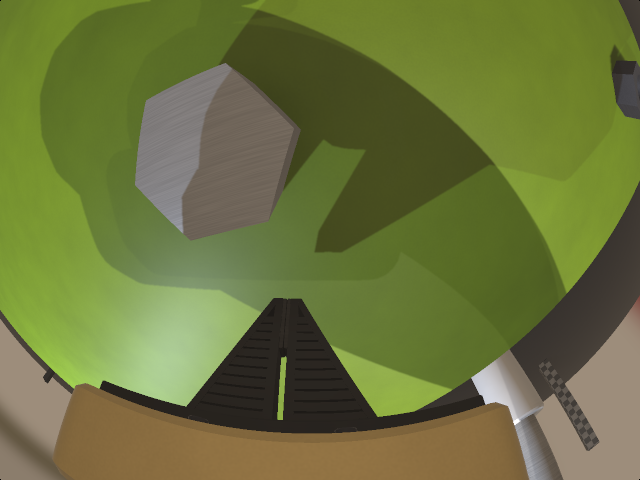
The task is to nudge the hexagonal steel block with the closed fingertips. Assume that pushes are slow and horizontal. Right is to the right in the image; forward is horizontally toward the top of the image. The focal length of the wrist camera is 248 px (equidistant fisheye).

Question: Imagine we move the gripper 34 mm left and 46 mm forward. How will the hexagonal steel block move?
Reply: It slides, and turns clockwise by about 25° (seen from above).

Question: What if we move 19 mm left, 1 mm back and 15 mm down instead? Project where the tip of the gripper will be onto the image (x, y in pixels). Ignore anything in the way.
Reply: (251, 284)

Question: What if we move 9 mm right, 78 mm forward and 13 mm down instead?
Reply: (309, 92)
